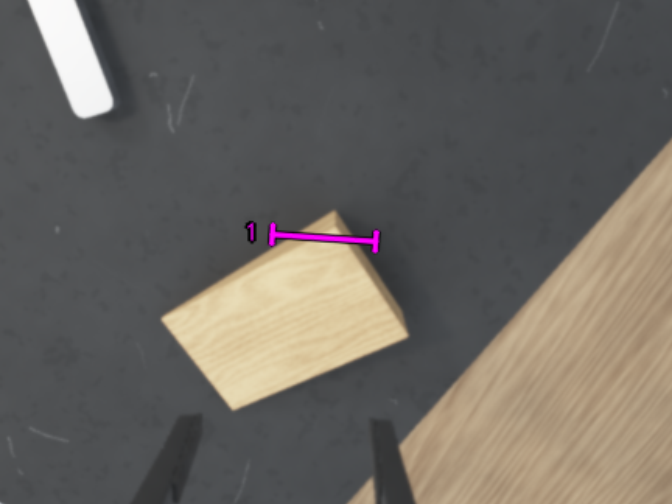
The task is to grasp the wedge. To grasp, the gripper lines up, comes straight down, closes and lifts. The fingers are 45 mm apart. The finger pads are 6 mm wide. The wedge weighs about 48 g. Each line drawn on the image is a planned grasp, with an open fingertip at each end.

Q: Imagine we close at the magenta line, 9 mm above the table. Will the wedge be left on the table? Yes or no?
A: Yes
